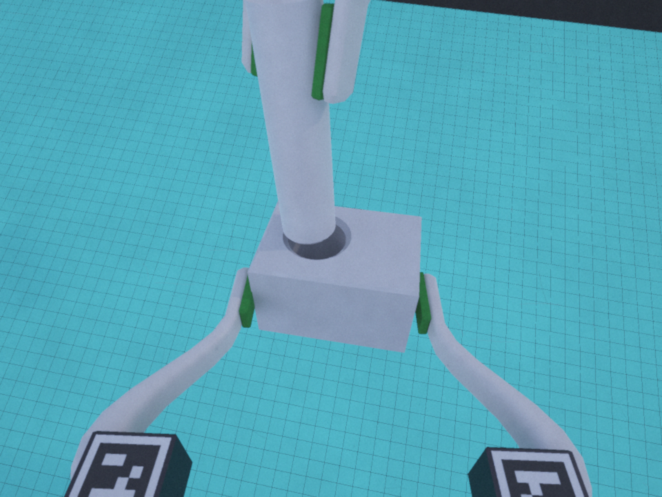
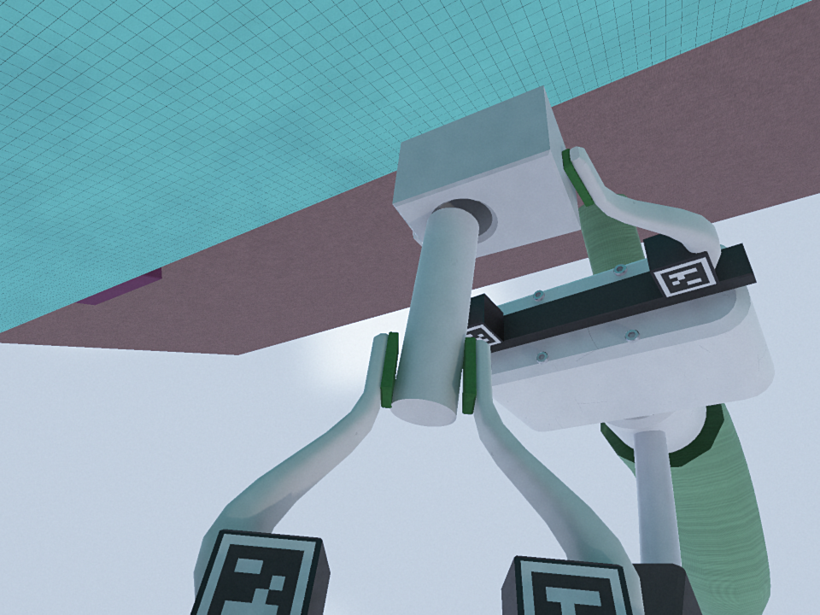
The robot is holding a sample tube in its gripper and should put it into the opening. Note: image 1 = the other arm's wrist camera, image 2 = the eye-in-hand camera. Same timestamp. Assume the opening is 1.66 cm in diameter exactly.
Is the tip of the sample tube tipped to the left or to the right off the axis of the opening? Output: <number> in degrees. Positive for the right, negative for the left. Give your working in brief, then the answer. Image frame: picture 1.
Tip at (309, 228)
50 mm back along its center line: (289, 40)
If it were straight, that would be at (302, 45)
The difference has a component of 13.9 px to the left
At about 4.92 px/mm, that's 13.9 / 4.92 = 2.8 mm
Its rear end leans asin(2.8 / 50) = 3° that way, so its tip points to the right
So: 3
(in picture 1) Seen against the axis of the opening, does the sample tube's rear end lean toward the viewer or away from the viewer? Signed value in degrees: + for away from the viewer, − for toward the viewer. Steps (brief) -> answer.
If it were straight, the sample tube would be seen about 48° from end-on
It's seen about 51° from end-on
Its rear end leans 51 - 48 = 3° away from the viewer, so its tip points toward the viewer
So: 3
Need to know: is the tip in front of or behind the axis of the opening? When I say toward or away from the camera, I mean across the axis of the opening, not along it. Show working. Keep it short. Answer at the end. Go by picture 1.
Picture 1: tip at (309, 228), opening at (317, 235)
Picture 2: tip at (453, 224), opening at (463, 223)
Let g be the gap along the axis, d the offset away from picture 1's camera, and s the offset to the right in picture 1
s ≈ -2.1 mm
In picture 1 it looks 1.8 mm out along the axis: 0.73 g + 0.69 d + 0.01 s = 1.8
In picture 2 it looks 0.3 mm out along the axis: 0.73 g - 0.54 d - 0.42 s = 0.3
Solving: g = 0.6 mm, d = 2.0 mm
So: Behind
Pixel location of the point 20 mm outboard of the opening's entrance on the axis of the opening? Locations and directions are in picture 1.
(316, 176)
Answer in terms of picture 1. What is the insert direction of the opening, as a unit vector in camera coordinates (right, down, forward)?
[-0.01, 0.71, 0.71]
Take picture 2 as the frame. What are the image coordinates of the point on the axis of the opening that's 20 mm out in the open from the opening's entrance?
(461, 278)
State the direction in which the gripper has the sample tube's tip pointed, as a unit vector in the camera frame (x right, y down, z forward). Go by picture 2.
[0.16, -0.82, 0.55]
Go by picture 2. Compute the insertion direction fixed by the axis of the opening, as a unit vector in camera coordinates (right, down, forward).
[0.08, -0.83, 0.55]
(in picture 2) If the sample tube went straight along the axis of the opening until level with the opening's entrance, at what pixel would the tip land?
(453, 222)
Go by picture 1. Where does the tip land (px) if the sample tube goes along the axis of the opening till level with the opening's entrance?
(309, 230)
